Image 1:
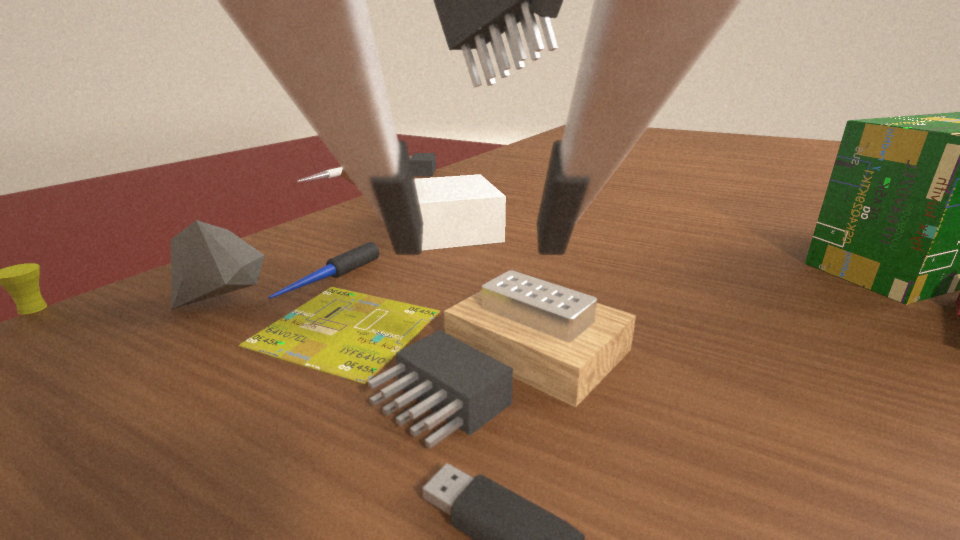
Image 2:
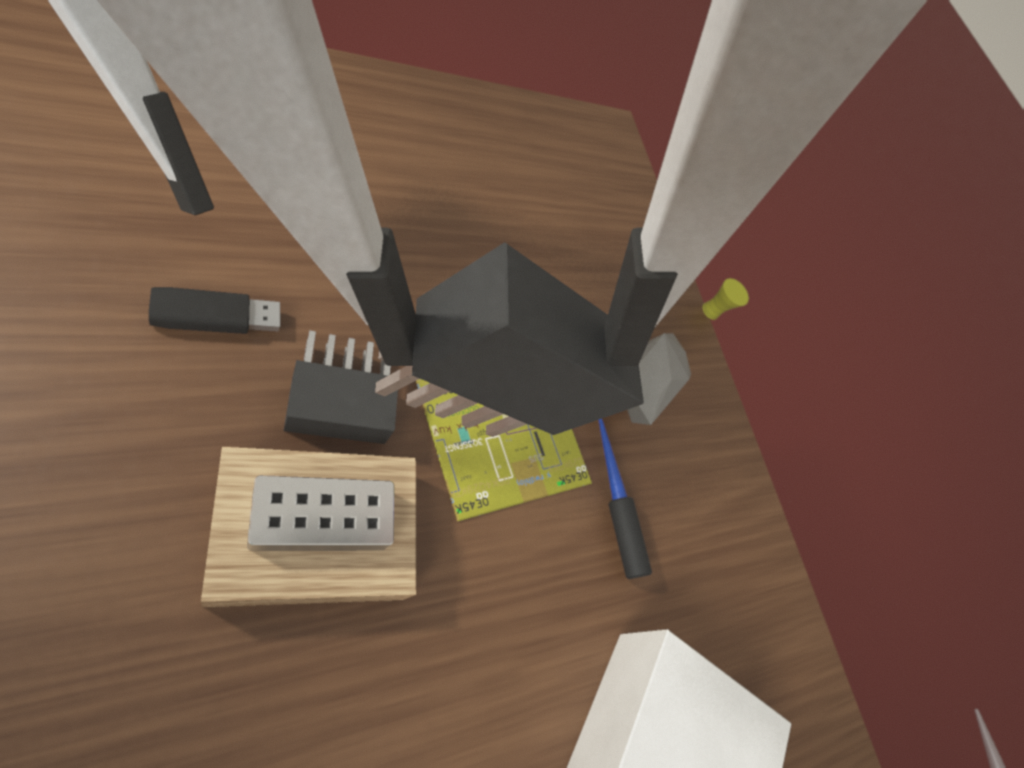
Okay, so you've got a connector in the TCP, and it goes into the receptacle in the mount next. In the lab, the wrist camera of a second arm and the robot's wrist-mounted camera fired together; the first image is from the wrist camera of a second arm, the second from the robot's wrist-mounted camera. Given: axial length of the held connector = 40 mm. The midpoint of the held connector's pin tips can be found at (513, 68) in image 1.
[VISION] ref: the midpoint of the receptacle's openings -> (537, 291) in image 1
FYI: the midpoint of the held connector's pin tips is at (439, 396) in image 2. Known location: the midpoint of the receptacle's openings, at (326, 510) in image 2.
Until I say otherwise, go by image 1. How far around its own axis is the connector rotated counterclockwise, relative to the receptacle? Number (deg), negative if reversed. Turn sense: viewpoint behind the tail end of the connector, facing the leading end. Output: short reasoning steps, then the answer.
Across its leading end, its midline runs from (482, 86) to (549, 48)
Matched to the receptacle, that would run from (480, 86) to (551, 48)
So it's rolled about 4° clockwise
Answer: -4

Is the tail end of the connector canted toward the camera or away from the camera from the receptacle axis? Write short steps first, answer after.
If it were straight, the connector would be seen about 88° from end-on
It's seen about 102° from end-on
Its tail end leans 102 - 88 = 14° away from the camera, so its leading end points toward the camera
Answer: away

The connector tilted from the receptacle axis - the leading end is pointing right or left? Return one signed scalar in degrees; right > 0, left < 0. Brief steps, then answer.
Leading end at (513, 68)
20 mm back along its center line: (497, 14)
If it were straight, that would be at (515, 7)
The difference has a component of 18.5 px left
At about 2.78 px/mm, that's 18.5 / 2.78 = 6.7 mm
Its tail end leans asin(6.7 / 20) = 20° that way, so its leading end points right
Answer: +20

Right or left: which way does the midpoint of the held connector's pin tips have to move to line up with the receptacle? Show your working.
Leading end at (513, 68), receptacle at (537, 291)
Gap along the axis ≈ 90.9 mm
Pushed straight in, it lands at (508, 288)
Its miss has a component of 29.8 px left
Scale that way ≈ 2.26 px/mm
Offset = 29.8 / 2.26 = 13.2 mm
Answer: right

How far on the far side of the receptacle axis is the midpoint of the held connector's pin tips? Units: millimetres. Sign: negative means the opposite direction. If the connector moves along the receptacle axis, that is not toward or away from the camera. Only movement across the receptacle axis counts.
+2.1

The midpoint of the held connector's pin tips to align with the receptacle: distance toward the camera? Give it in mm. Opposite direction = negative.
+2.1
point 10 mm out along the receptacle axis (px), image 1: (539, 270)
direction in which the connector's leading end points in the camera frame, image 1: [0.31, 0.94, 0.14]
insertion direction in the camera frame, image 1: [0.00, 0.91, 0.41]
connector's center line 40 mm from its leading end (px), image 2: (580, 329)
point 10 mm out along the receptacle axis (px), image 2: (330, 503)
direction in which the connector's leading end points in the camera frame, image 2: [-0.73, 0.32, 0.60]
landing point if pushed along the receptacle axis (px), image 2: (362, 495)

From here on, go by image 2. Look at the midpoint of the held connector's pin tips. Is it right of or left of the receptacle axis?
right

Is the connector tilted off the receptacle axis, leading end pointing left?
yes

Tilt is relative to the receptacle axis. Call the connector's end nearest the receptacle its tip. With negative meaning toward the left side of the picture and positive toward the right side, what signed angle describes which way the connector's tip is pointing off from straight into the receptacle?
-24°
